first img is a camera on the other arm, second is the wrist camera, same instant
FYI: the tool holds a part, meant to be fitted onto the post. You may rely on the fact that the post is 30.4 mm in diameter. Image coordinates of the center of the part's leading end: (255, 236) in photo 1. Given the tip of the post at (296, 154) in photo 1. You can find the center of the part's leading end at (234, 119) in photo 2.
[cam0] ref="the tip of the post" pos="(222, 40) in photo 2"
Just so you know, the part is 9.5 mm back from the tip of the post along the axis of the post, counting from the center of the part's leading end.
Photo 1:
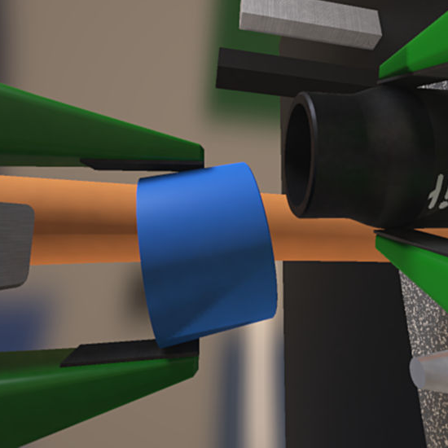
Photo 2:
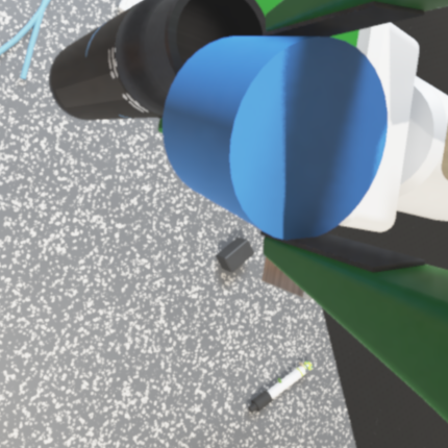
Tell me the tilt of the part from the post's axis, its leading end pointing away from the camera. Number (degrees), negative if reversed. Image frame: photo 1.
2
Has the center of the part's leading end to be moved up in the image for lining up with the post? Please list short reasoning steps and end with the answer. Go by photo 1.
Leading end at (255, 236), post at (296, 154)
Gap along the axis ≈ 9.5 mm
Pushed straight on, it lands at (294, 236)
Its miss has a component of 81.2 px down in the image
Scale that way ≈ 4.19 px/mm
Offset = 81.2 / 4.19 = 19.4 mm
Final answer: yes
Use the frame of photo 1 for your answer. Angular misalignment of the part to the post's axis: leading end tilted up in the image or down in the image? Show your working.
Leading end at (255, 236)
20 mm back along its center line: (167, 255)
If it were straight, that would be at (166, 238)
The difference has a component of 16.4 px down in the image
At about 4.63 px/mm, that's 16.4 / 4.63 = 3.5 mm
Its rear end leans asin(3.5 / 20) = 10° that way, so its leading end points up in the image
Final answer: up
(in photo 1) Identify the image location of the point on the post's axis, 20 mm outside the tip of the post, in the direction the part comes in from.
(212, 152)
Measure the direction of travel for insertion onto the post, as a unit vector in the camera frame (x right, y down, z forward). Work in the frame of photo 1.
[0.98, 0.03, 0.20]
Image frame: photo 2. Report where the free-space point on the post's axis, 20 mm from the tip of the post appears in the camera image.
(279, 22)
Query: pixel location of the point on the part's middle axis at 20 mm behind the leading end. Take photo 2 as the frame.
(302, 138)
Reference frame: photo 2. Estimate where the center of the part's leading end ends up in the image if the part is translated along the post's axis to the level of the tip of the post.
(210, 119)
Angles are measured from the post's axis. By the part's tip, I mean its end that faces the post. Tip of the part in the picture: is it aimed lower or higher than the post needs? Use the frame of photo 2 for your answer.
higher
